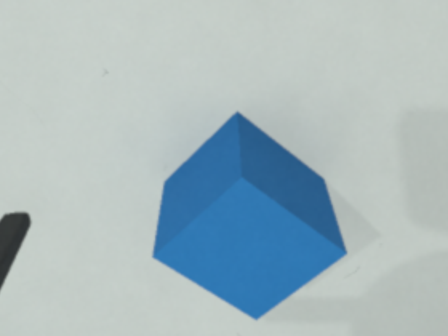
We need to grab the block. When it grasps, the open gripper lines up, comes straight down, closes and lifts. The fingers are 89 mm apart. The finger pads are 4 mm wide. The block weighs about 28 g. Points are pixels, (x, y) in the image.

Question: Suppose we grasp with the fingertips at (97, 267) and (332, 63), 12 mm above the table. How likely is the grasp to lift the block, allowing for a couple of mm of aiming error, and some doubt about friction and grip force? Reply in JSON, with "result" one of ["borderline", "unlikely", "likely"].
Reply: {"result": "borderline"}
